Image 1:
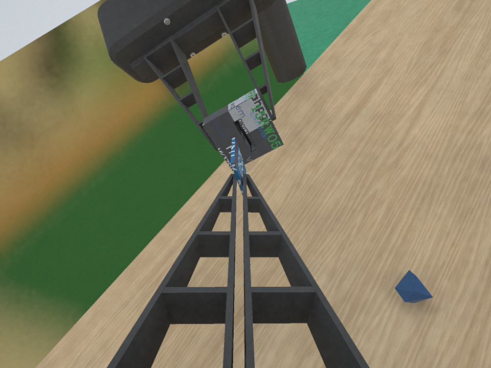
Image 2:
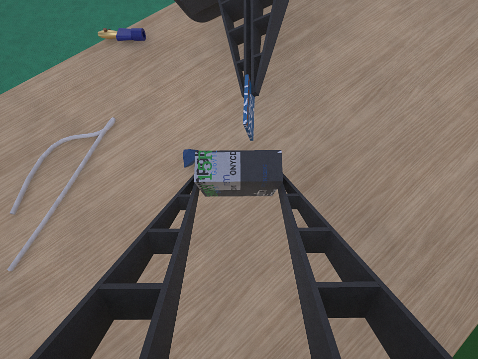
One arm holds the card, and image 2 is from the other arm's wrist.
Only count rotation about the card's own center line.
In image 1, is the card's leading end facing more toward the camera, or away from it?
away

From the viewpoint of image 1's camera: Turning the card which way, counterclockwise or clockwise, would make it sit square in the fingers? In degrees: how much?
clockwise, 17°

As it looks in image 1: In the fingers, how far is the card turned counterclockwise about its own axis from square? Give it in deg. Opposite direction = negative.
17
